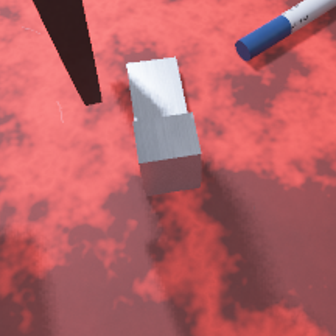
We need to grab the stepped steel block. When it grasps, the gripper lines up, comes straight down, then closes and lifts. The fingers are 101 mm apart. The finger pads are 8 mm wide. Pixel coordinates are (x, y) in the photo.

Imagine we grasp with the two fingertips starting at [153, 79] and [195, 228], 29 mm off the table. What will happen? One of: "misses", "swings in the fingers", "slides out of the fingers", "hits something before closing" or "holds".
holds
